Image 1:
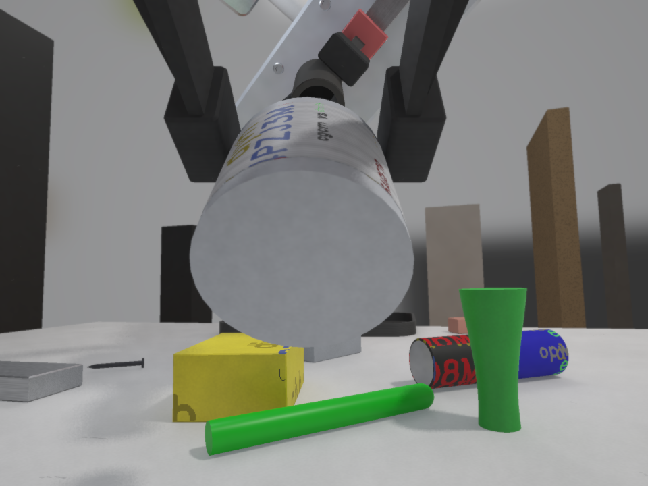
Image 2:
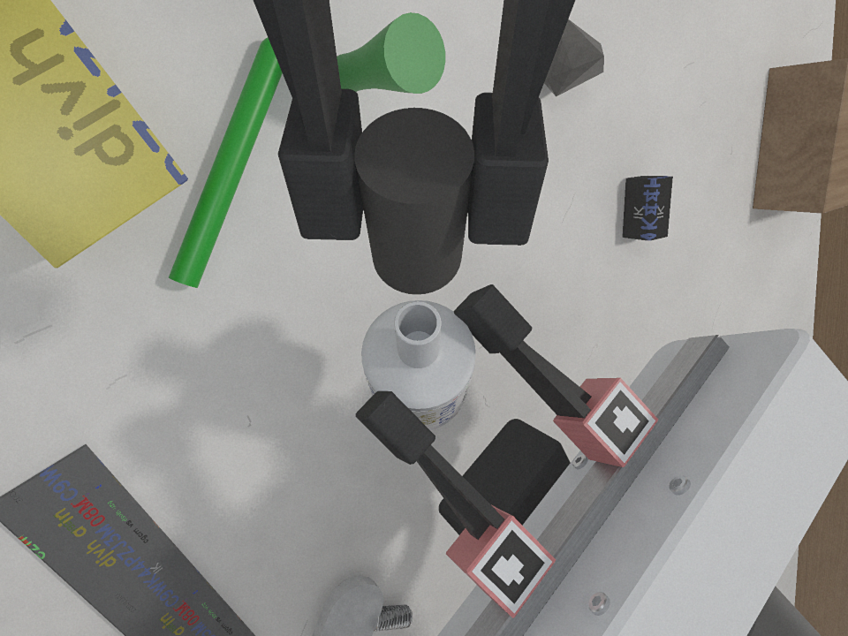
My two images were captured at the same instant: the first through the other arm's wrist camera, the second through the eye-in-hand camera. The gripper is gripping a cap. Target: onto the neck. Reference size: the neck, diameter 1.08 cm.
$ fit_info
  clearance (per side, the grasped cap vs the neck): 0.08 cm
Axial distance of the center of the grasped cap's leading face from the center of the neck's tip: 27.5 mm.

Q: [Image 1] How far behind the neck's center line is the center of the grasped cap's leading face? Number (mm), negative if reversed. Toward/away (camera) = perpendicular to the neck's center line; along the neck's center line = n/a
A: +1.2
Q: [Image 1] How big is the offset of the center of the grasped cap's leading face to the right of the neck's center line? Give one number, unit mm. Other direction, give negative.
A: +1.8
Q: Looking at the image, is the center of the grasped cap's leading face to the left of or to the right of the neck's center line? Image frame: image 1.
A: right
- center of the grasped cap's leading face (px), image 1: (317, 107)
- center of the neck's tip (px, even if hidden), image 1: (309, 137)
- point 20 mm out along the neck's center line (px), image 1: (310, 111)
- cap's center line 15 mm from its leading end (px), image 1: (317, 93)
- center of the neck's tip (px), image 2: (417, 322)
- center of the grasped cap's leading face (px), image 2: (417, 255)
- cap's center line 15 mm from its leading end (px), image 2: (415, 207)
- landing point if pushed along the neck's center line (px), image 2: (418, 313)
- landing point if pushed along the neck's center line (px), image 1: (317, 142)
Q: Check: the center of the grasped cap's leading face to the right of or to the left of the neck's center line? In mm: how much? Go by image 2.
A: 0.3 mm right
